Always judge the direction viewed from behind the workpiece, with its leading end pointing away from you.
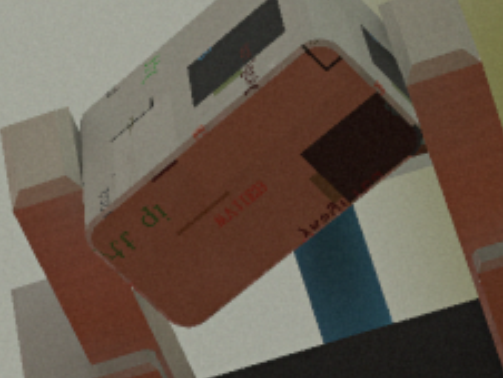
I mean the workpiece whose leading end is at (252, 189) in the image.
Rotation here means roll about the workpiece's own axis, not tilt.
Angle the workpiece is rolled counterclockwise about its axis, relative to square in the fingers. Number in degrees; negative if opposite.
-24
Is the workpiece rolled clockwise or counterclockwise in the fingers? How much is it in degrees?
24° clockwise
